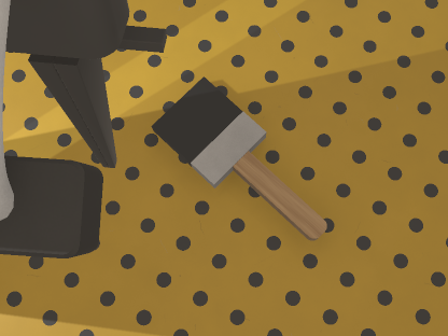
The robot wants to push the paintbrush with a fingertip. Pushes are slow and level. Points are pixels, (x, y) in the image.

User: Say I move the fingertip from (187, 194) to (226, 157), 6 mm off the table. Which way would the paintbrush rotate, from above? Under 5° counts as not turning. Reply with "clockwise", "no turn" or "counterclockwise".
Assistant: no turn
